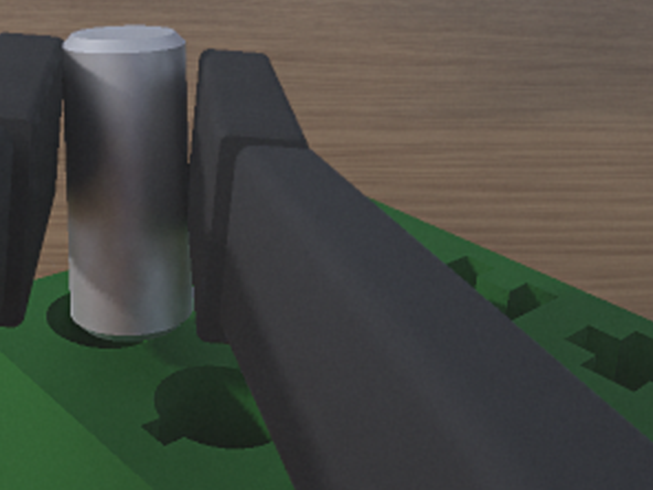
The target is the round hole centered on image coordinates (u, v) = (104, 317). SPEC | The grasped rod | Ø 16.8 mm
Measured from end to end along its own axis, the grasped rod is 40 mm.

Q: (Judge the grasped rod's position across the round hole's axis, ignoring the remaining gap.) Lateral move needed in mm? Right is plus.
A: -4 mm
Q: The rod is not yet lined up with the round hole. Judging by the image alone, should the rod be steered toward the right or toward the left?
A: Toward the left
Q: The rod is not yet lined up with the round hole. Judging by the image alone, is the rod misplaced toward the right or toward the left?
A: Toward the right
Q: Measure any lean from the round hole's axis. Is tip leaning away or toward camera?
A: toward
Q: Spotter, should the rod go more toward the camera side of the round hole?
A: No
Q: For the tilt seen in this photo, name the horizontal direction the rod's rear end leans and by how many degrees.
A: Left, 6°
